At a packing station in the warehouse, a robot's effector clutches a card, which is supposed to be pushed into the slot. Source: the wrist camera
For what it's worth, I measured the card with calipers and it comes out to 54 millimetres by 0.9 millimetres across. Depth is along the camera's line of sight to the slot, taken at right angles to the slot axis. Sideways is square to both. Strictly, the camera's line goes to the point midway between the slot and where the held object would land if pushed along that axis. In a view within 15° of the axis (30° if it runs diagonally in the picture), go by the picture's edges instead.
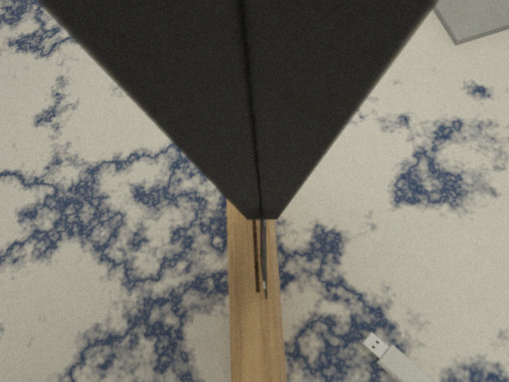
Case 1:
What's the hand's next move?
Tilt the card's tail end 4° left and 5° to the far side, pivoting on its lower end. Turn it 3° counterclockwise, as seen from its tail end. Move the card 4 mm left and 8 mm to the far side. Then push it straight in.

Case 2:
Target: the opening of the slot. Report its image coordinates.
(255, 243)

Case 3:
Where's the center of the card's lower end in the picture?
(265, 248)

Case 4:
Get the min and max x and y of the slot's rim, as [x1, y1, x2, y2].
[251, 198, 260, 292]

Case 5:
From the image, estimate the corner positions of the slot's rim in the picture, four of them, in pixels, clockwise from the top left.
(251, 198), (254, 198), (260, 292), (255, 292)

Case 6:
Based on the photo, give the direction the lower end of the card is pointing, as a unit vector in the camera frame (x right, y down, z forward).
[0.04, 0.37, 0.93]

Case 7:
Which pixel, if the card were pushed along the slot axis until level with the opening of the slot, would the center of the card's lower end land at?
(267, 252)

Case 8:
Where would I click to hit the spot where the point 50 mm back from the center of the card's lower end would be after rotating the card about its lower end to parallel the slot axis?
(250, 214)

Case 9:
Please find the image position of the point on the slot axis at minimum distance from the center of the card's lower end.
(253, 238)
